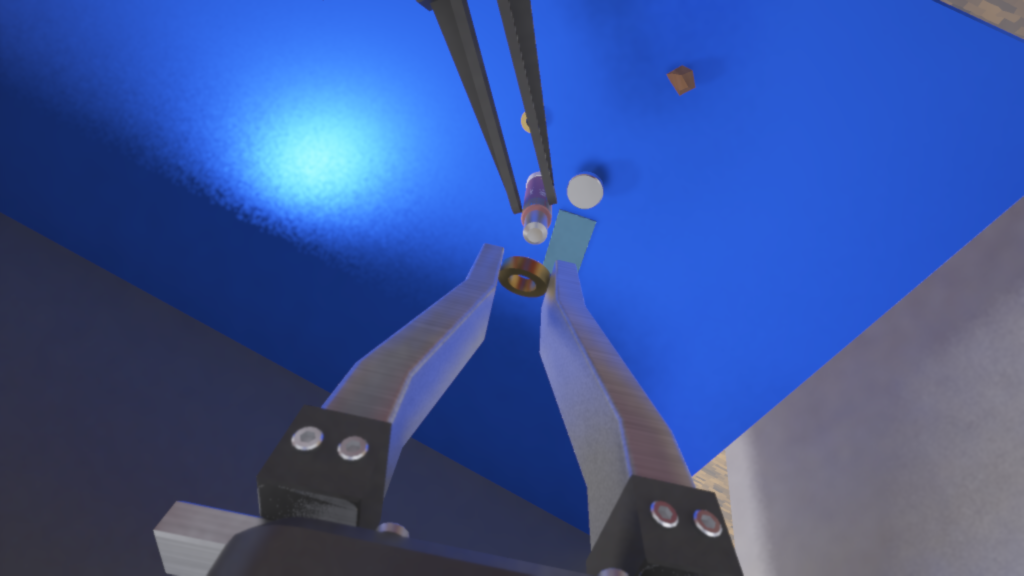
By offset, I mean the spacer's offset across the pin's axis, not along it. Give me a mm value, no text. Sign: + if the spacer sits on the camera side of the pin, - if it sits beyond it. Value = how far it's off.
-9.5
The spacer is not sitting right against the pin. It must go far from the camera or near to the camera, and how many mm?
Near to the camera, by 9.5 mm.
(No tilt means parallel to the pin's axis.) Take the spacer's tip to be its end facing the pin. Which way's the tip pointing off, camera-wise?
Toward the camera.
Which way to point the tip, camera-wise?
Away from the camera.
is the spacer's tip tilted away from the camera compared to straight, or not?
no
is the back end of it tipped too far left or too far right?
left
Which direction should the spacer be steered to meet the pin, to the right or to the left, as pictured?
It should be steered to the right.
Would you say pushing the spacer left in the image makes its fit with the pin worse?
Yes
